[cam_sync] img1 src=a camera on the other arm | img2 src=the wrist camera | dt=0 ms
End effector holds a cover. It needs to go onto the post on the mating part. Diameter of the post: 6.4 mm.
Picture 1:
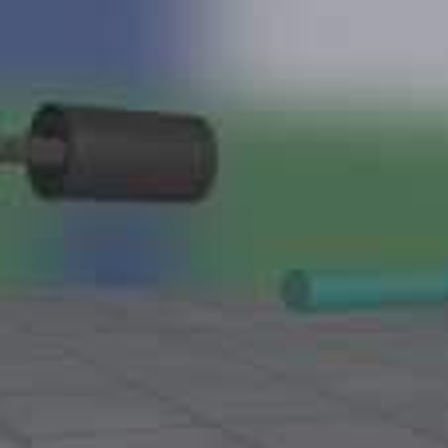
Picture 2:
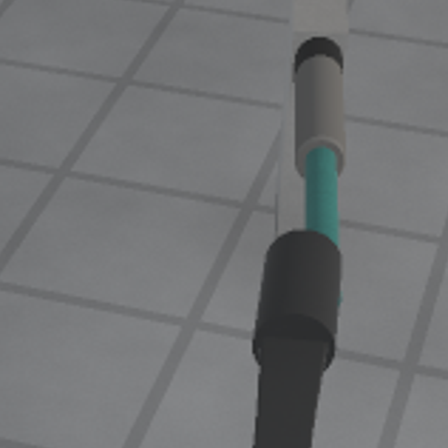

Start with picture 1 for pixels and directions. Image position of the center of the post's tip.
(295, 291)

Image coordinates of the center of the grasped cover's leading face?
(193, 160)

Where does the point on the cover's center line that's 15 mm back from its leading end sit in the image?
(96, 154)

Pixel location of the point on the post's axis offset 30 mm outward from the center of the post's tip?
(121, 300)

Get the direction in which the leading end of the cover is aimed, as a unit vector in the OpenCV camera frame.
[0.77, 0.01, 0.64]

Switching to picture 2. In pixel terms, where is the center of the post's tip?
(323, 300)

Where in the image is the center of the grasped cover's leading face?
(303, 262)

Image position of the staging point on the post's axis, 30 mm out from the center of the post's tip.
(325, 412)

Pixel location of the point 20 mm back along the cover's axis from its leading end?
(294, 340)

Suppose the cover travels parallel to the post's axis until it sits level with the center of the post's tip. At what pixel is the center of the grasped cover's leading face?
(303, 207)

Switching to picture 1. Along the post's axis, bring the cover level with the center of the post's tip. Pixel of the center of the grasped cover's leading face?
(278, 164)

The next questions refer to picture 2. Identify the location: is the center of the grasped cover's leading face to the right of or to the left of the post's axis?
left

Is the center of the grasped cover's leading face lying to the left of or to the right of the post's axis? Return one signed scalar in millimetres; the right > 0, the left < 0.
-3.2

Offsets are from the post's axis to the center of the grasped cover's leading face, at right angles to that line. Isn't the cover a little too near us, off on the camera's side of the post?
Yes

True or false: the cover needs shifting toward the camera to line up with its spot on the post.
False

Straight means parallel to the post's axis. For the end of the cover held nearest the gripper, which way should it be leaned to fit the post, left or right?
right

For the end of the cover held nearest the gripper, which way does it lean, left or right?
left

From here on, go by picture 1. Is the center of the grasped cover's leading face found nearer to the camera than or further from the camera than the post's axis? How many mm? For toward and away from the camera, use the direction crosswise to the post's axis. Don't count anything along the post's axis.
3.7 mm further

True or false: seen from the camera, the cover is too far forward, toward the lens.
False
